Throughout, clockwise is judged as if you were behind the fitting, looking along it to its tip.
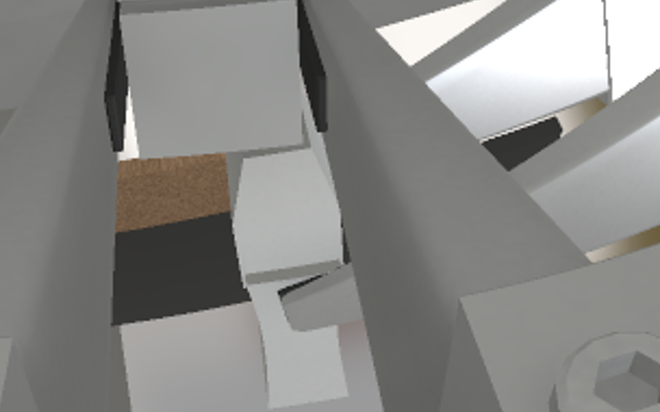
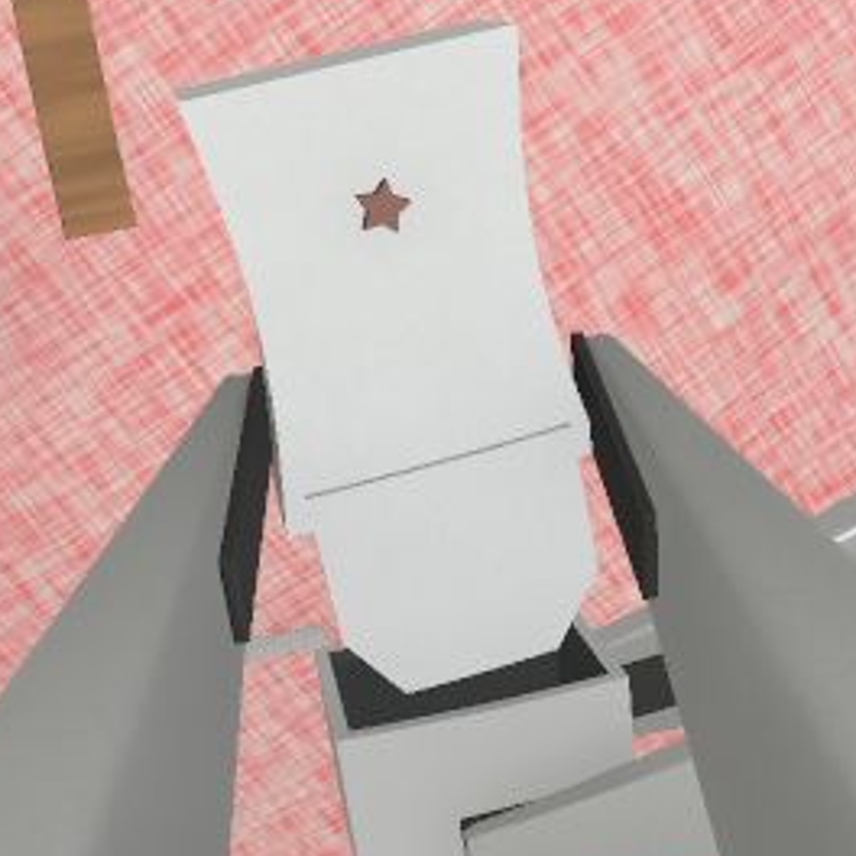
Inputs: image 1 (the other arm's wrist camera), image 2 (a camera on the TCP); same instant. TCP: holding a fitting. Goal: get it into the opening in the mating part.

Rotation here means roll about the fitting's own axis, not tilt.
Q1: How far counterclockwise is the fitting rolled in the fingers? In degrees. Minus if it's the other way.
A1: 10
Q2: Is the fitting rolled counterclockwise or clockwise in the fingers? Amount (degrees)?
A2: 10 degrees counterclockwise
